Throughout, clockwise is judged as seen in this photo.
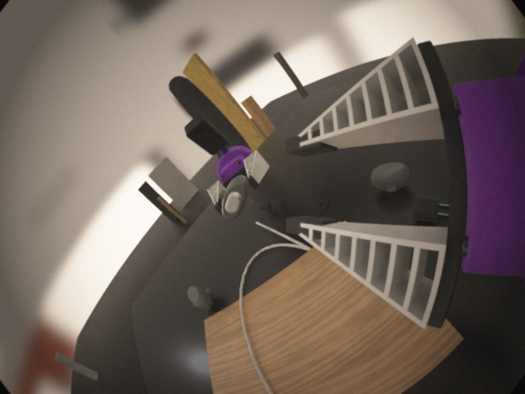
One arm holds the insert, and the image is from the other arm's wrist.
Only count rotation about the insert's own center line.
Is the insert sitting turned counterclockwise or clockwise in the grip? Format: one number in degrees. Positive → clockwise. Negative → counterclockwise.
-31
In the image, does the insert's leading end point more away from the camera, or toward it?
toward
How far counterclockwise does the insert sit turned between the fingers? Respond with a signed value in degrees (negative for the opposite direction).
31
